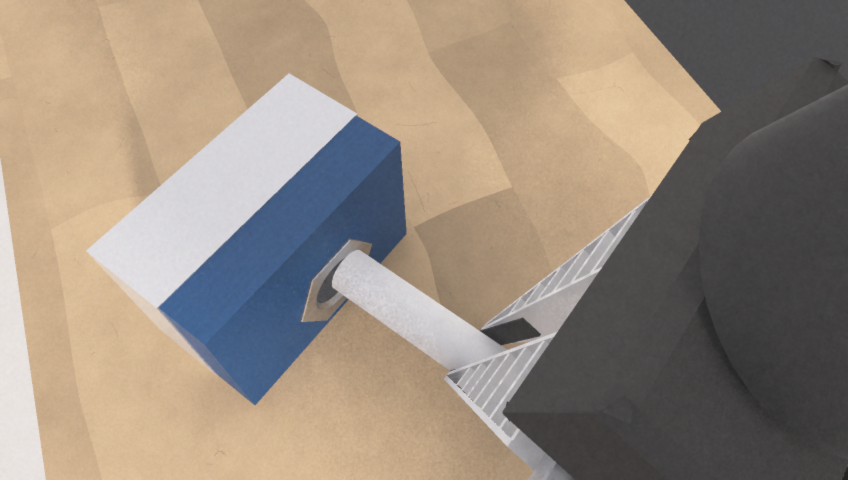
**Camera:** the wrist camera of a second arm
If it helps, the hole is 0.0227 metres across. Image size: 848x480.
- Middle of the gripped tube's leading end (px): (347, 269)
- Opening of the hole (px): (338, 282)
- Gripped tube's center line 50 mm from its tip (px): (447, 338)
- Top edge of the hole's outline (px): (354, 259)
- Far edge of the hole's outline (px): (346, 287)
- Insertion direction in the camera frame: [-0.80, -0.51, 0.31]
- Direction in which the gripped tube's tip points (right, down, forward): [-0.80, -0.51, 0.31]
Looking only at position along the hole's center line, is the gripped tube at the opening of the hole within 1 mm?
Yes
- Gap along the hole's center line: 0.2 mm
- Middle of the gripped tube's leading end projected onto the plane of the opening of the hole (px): (346, 269)
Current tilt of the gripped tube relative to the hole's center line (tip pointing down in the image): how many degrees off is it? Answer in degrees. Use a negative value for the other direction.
0
